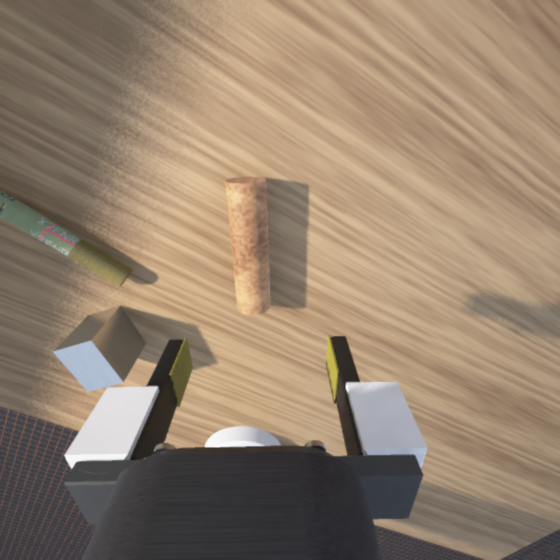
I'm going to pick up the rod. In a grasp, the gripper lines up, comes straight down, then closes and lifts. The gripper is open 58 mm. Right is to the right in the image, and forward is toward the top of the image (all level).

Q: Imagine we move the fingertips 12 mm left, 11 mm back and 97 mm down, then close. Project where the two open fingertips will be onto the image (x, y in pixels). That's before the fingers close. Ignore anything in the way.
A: [209, 274] and [289, 272]

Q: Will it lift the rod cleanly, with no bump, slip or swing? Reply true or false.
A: false

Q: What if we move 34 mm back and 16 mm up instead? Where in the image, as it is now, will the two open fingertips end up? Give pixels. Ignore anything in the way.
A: [192, 438] and [326, 436]

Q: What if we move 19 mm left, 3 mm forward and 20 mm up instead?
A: [123, 383] and [283, 380]

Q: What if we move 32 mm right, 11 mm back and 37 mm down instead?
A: [268, 322] and [374, 320]

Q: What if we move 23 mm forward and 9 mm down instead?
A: [188, 295] and [327, 292]

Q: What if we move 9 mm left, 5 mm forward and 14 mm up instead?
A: [155, 368] and [310, 364]

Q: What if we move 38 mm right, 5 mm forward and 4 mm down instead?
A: [278, 337] and [414, 334]

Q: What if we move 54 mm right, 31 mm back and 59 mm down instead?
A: [304, 327] and [394, 325]

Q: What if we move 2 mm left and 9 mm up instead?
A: [178, 368] and [324, 365]
